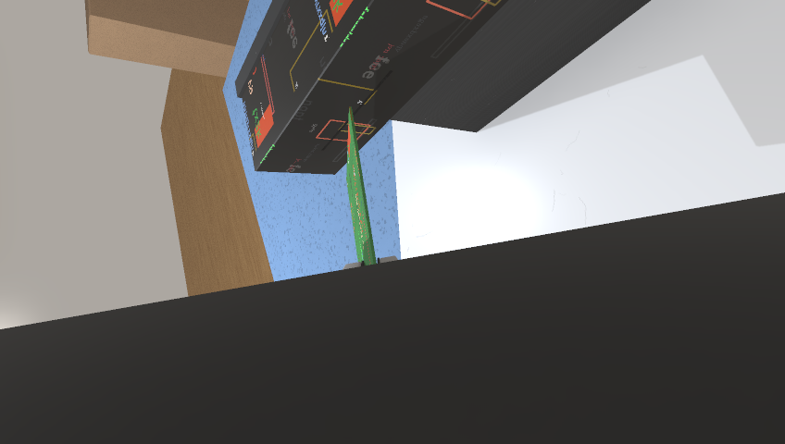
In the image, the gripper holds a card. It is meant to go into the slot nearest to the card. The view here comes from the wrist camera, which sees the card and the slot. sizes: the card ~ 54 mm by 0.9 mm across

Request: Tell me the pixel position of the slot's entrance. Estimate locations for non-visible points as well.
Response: (353, 115)
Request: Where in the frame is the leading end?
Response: (348, 148)
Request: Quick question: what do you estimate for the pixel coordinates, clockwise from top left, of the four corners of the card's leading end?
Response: (348, 108), (351, 108), (348, 177), (346, 178)
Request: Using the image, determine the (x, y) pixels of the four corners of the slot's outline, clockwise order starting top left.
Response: (388, 72), (391, 72), (324, 149), (322, 148)
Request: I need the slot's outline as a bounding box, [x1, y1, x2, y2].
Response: [322, 72, 391, 149]
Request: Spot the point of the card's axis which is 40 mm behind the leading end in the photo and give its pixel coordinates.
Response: (362, 243)
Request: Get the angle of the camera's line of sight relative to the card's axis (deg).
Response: 59°
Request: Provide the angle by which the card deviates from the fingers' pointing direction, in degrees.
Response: 61°
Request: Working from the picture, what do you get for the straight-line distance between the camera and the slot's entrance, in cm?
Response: 16.9 cm
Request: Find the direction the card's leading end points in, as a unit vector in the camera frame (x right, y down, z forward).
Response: [-0.17, -0.92, 0.36]
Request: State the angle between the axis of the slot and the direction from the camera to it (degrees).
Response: 59°
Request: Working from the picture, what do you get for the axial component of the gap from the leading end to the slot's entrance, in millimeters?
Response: 9.7 mm
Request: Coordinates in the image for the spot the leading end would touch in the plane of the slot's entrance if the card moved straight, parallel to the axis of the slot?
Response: (343, 127)
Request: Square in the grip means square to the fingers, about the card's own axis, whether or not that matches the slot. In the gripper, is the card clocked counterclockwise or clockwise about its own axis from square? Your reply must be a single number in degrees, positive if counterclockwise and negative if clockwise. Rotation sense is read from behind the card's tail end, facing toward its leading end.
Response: -9
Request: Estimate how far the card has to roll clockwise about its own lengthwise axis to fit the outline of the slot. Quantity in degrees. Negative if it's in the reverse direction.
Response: 28
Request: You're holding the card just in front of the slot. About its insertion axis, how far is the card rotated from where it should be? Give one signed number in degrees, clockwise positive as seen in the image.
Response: -28°
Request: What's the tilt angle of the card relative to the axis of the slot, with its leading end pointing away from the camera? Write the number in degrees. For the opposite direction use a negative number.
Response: 4
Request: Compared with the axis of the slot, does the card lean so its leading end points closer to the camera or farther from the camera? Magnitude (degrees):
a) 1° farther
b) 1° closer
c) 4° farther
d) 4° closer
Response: c
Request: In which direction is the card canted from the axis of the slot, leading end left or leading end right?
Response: right
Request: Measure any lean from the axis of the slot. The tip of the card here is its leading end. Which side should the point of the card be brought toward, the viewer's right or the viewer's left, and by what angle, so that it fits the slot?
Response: The viewer's left, 5°
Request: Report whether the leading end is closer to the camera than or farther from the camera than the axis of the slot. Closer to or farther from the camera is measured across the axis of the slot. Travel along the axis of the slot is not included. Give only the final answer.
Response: farther
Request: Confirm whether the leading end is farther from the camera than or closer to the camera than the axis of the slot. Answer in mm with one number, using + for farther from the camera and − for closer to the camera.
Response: 6.9
